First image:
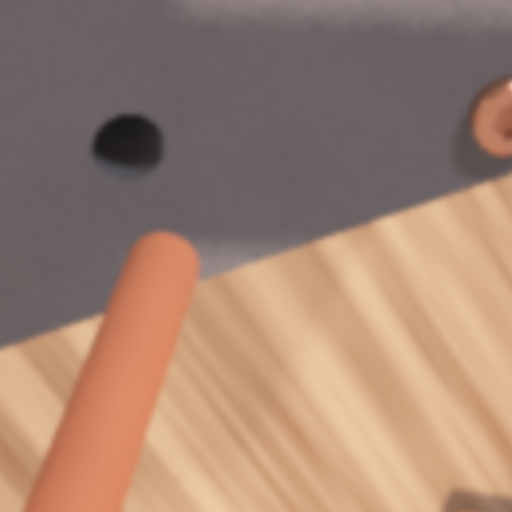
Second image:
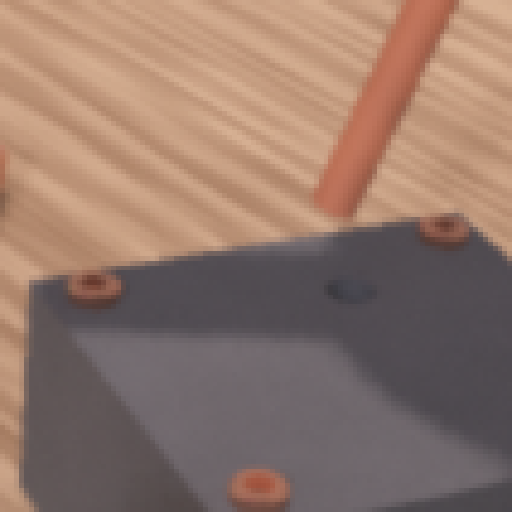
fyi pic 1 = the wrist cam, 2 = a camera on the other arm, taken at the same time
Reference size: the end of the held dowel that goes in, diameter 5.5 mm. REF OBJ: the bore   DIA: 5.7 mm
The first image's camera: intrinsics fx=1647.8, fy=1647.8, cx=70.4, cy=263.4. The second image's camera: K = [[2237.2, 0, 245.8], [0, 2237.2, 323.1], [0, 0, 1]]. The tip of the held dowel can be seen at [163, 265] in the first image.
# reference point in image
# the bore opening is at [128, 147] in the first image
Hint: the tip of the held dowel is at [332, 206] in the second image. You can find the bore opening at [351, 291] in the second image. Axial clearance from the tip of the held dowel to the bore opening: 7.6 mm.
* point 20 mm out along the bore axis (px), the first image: [164, 266]
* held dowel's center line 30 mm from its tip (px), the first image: [77, 497]
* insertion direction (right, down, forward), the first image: [-0.09, -0.46, 0.88]
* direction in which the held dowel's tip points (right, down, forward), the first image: [0.22, -0.46, 0.86]
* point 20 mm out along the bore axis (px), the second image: [371, 134]
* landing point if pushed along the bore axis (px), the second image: [325, 263]
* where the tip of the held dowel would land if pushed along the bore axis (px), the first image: [150, 221]
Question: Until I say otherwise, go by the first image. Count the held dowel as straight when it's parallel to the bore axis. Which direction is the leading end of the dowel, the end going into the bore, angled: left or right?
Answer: right
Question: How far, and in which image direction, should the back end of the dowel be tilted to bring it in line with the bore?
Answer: 18° to the right
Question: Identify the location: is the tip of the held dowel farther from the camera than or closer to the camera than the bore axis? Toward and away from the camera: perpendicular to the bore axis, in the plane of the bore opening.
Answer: farther
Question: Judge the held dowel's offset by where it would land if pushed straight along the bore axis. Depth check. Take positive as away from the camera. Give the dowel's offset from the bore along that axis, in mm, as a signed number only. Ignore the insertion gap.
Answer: +6.7
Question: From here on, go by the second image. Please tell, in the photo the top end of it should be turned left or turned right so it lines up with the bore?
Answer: left
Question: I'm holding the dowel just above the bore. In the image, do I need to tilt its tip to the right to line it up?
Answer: Yes
